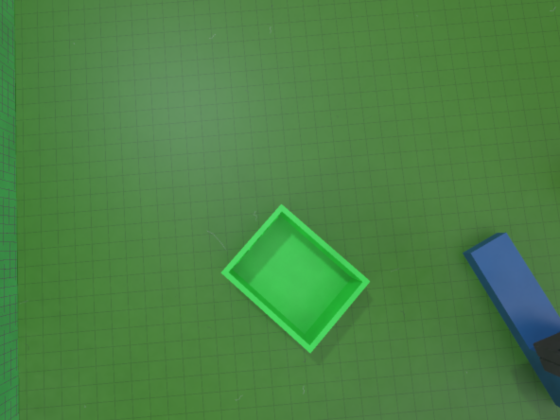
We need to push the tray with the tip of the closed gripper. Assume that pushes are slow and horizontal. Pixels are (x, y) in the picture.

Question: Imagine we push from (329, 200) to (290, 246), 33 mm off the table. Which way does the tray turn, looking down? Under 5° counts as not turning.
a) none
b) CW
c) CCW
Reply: c
